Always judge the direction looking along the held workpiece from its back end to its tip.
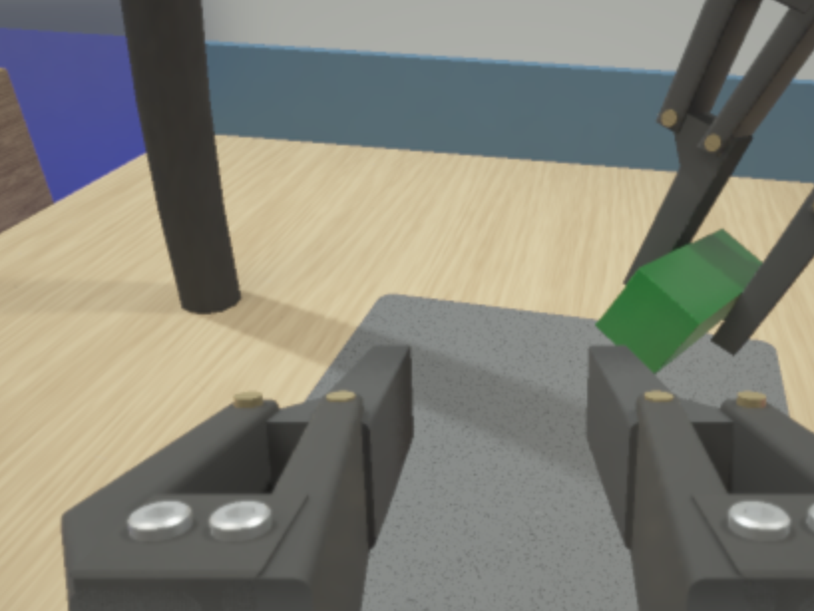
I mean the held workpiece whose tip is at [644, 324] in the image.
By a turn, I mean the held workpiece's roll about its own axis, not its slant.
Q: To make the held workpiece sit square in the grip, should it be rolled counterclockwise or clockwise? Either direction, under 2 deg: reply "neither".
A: clockwise
